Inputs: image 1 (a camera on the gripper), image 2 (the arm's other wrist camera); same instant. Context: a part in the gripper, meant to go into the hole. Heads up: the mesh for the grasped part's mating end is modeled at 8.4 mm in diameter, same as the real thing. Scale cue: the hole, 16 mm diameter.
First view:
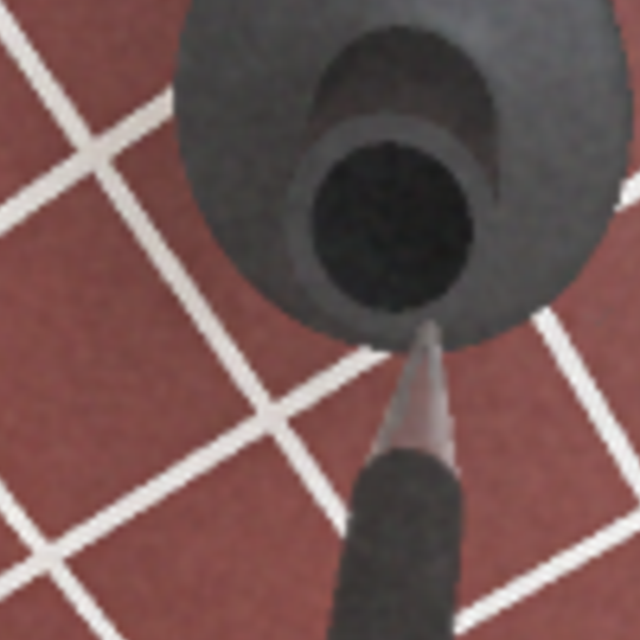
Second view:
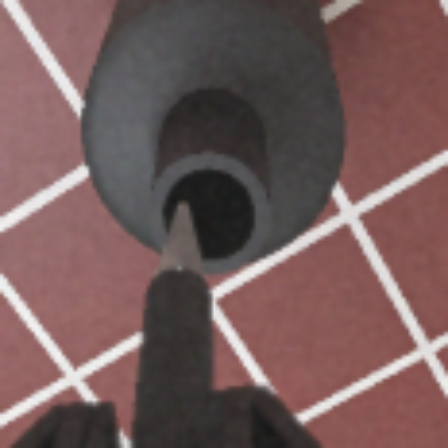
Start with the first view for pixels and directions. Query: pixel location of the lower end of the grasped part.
[429, 329]

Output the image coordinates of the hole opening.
[391, 229]

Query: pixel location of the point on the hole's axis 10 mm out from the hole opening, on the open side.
[388, 258]

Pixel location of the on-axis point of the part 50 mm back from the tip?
[402, 550]

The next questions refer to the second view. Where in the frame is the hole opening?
[209, 216]

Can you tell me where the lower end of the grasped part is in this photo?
[183, 207]

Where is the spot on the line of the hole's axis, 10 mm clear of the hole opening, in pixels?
[208, 236]

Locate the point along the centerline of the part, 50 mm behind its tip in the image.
[177, 326]

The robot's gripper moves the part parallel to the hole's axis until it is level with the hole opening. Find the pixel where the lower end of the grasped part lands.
[186, 182]

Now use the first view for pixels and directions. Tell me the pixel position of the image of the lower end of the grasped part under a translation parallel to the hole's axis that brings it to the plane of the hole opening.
[431, 289]

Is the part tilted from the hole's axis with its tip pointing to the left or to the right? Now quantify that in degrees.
right, 1°

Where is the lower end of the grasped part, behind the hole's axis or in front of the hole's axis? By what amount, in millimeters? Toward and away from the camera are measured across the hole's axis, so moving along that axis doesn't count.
behind, 5.2 mm

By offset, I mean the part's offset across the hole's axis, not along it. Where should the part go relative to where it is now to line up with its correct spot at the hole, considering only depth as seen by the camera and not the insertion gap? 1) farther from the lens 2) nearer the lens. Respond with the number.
2

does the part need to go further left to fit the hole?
yes

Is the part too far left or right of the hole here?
right

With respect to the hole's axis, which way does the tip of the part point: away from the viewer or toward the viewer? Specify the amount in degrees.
toward, 2°

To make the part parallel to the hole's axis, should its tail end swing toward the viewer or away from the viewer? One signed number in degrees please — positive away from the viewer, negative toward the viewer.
-2

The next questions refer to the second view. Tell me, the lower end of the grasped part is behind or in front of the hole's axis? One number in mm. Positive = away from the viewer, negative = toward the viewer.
-5.3

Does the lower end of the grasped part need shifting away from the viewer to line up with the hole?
yes

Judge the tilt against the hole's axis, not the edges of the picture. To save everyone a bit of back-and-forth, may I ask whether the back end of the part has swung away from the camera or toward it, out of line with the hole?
Toward

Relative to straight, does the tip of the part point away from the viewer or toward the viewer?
away
